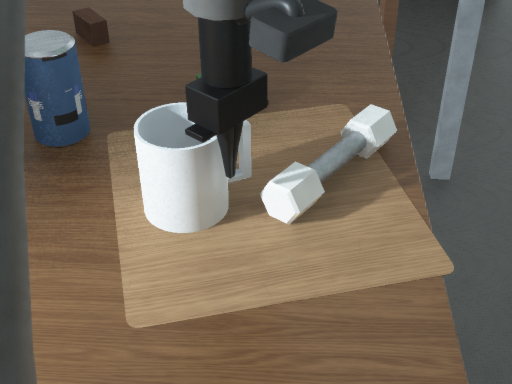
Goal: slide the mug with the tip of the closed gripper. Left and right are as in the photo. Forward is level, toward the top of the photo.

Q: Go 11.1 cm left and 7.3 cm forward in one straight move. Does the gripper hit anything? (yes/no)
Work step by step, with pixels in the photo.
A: Path of the gripper's tip: (230, 176) to (125, 135)
Height above the table: 6.4 cm to 6.4 cm
After 1.2 cm, a finger hits the mug at (215, 139).
Answer: yes
